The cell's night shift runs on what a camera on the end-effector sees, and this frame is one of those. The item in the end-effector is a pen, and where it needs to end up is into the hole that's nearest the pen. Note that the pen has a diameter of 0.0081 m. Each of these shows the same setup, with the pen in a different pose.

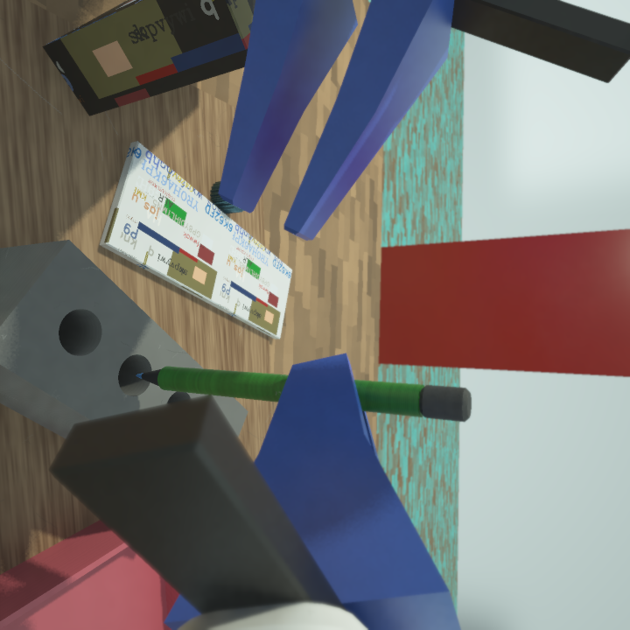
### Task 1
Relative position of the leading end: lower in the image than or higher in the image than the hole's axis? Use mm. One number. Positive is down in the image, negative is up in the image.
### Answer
0.0

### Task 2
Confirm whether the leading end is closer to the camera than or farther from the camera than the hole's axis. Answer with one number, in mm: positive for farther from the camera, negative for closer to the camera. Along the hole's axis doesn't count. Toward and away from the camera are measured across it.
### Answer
0.0

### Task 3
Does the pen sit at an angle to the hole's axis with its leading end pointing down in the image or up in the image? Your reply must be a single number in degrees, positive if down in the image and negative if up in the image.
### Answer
0

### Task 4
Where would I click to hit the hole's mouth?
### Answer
(135, 375)

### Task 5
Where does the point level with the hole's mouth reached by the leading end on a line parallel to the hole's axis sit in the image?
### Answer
(135, 375)

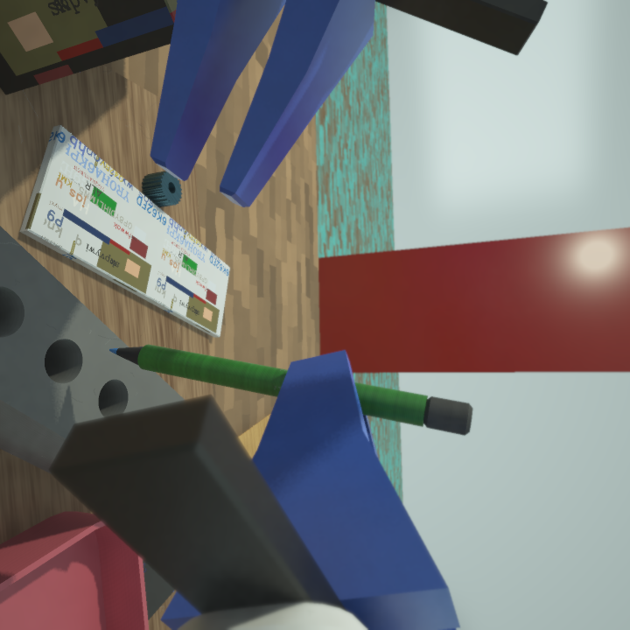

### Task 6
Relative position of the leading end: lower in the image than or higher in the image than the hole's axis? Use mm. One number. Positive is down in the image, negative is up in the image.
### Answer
-3.3

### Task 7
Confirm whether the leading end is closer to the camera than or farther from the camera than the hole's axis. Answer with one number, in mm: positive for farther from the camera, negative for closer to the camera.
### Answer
3.6

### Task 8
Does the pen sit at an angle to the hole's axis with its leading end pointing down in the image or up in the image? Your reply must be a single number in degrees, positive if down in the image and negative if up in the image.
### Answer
-10

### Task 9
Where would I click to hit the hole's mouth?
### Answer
(64, 361)

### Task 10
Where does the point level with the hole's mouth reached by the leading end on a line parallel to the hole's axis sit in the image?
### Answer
(73, 350)

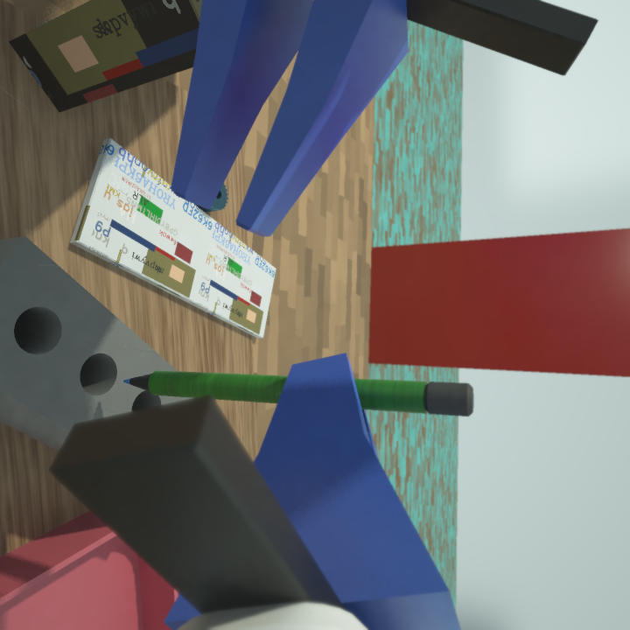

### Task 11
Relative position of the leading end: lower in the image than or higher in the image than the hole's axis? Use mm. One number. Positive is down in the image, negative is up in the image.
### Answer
1.5

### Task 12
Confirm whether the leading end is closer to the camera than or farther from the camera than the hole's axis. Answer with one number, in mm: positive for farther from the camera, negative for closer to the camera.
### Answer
1.9

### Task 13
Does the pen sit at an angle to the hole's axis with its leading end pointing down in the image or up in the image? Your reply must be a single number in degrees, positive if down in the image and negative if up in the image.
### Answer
2

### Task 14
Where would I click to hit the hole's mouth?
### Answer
(99, 374)

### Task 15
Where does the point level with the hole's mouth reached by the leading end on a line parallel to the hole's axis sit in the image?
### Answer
(103, 379)

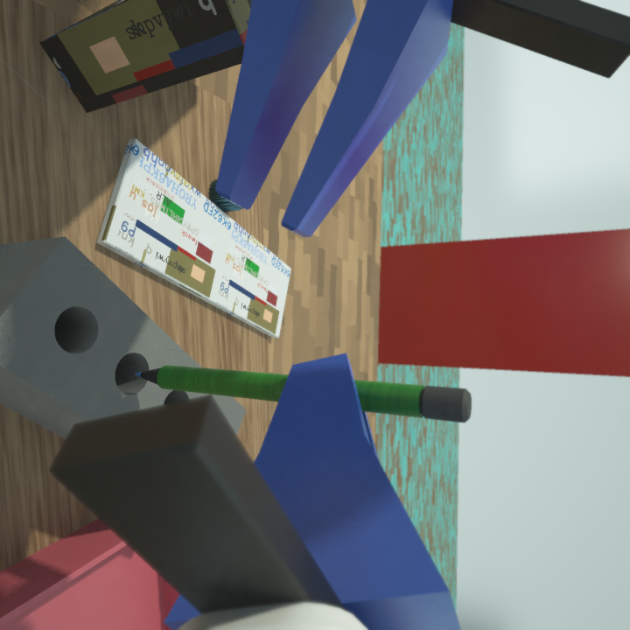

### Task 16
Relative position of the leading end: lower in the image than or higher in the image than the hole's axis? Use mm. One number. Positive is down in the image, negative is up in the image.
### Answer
0.1

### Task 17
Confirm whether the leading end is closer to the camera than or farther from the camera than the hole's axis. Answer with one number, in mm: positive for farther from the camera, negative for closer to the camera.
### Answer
1.0

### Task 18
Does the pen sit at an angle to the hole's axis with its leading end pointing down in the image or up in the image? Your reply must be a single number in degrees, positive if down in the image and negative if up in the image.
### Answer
0

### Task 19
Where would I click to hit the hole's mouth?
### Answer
(132, 373)

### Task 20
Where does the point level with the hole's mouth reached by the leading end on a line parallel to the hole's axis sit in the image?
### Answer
(134, 374)

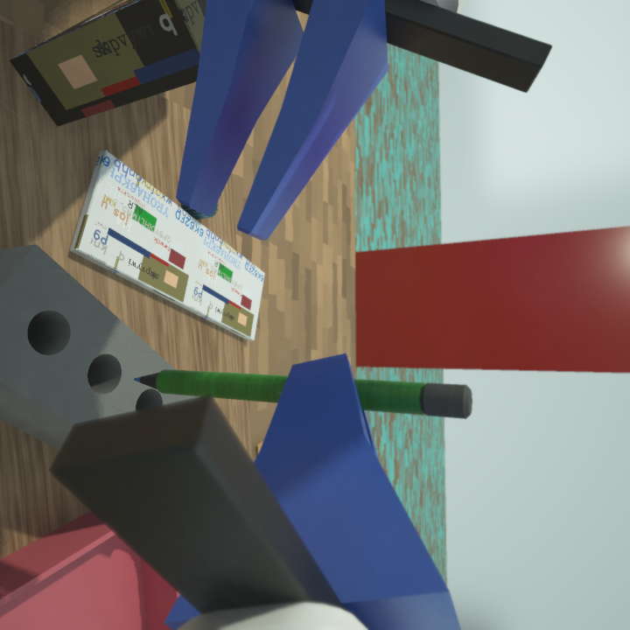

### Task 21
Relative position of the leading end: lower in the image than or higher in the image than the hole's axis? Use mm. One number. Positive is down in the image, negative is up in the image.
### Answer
1.5

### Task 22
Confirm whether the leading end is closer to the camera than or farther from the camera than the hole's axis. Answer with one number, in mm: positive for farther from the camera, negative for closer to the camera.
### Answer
-0.7

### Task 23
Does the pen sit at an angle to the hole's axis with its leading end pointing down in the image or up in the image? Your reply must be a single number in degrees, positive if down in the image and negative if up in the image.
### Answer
-1

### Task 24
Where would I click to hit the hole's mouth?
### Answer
(105, 373)

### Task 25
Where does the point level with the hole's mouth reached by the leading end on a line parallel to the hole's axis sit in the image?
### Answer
(103, 377)

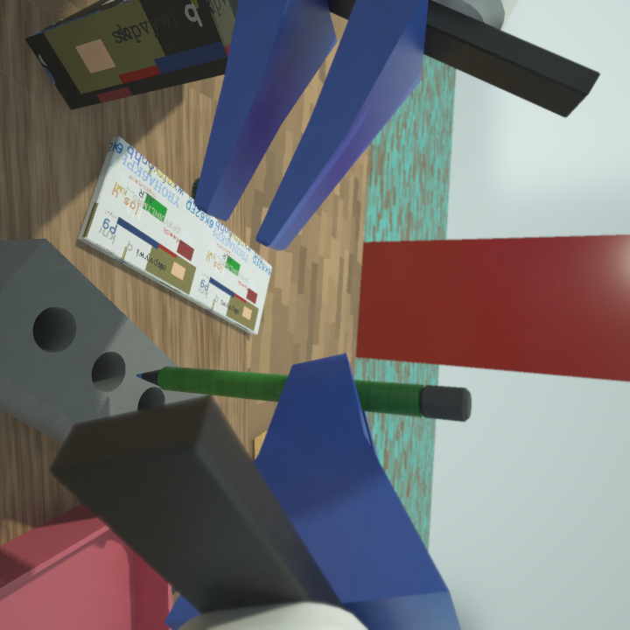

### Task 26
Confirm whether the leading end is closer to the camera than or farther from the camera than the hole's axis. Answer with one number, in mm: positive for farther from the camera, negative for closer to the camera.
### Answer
1.6

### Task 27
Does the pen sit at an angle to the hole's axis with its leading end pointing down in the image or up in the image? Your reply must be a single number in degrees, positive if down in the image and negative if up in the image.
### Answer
2

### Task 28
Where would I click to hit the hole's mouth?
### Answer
(109, 371)

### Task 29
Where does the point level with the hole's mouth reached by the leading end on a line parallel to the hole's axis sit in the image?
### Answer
(112, 372)
